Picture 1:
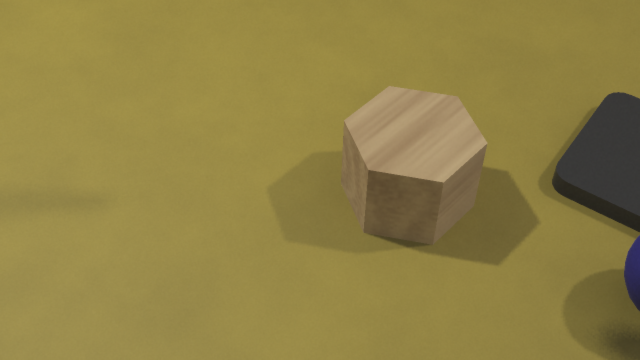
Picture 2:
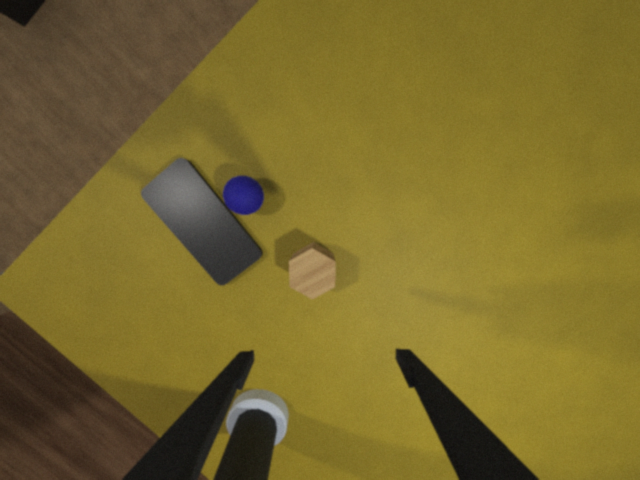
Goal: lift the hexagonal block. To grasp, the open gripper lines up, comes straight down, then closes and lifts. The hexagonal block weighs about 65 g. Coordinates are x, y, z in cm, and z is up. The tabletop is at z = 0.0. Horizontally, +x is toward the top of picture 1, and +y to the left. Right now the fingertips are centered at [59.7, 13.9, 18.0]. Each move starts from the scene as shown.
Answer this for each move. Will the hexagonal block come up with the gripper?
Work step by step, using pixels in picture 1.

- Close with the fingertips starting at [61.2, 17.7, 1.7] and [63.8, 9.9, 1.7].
Open fingertips: [299, 147] and [458, 111]
Their height above the table: 1.7 cm
Way in: clear.
The fingers overlap it by 2.4 cm from their tips.
They only catch its edge, so the first finger pushes it aside.
Answer: No.

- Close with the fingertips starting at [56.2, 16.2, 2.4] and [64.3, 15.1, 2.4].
Open fingertips: [333, 219] and [354, 92]
Their height above the table: 2.4 cm
Way in: clear.
The fingers overlap it by 1.7 cm from their tips.
They only catch its edge, so the first finger pushes it aside.
Answer: No.
